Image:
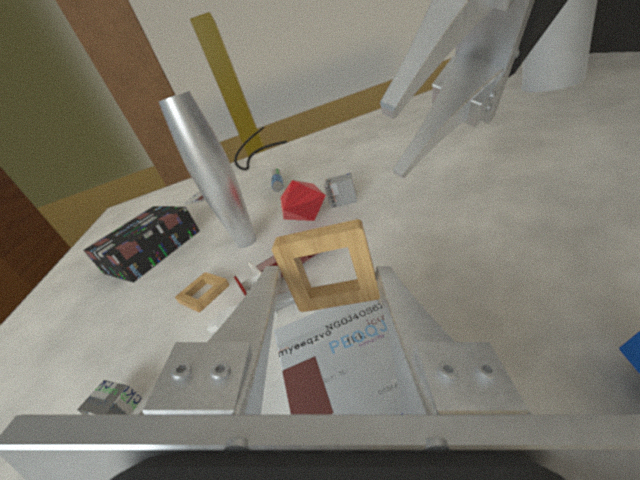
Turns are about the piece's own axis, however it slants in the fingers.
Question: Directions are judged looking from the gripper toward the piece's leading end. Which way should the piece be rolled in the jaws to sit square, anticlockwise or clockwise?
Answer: Clockwise
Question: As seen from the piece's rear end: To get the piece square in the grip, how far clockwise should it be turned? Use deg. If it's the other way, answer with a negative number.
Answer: 17
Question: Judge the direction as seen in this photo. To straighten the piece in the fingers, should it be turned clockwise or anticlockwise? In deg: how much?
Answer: Clockwise, 17 degrees
